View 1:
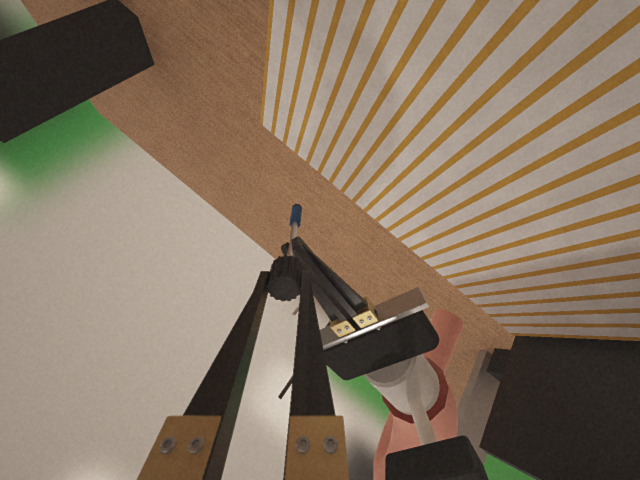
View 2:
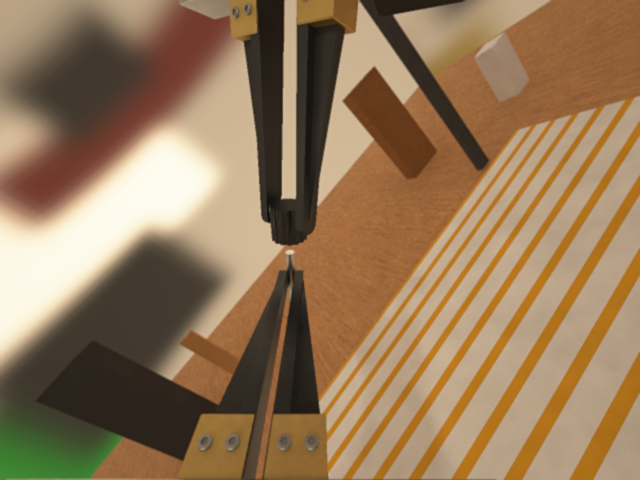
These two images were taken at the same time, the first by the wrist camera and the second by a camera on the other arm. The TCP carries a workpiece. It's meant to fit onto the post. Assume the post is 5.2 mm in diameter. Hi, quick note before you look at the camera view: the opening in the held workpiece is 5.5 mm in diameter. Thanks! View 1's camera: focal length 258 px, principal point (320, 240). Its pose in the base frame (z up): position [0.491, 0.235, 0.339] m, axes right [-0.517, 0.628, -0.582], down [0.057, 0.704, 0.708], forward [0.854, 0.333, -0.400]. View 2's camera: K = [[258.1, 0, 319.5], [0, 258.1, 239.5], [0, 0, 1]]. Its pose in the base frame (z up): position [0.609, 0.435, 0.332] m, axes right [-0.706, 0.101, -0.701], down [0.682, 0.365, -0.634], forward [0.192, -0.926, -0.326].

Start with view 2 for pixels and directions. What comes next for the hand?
Move the workpiece 2 mm toward the viewer. Then push it straight on.
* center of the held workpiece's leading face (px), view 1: (287, 267)
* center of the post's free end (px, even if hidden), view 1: (289, 261)
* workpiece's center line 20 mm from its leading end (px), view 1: (283, 288)
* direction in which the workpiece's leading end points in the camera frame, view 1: [-0.01, -0.54, 0.84]
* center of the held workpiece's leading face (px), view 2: (289, 237)
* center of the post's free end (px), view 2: (290, 252)
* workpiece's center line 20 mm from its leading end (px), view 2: (287, 205)
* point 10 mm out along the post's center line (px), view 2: (289, 237)
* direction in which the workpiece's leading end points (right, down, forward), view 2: [0.00, 0.89, 0.46]
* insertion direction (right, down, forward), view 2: [0.00, 0.88, 0.47]
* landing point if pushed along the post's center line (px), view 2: (290, 250)
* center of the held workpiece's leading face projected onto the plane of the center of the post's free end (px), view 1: (288, 259)

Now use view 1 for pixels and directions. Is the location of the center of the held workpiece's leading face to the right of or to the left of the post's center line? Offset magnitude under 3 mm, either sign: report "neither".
neither
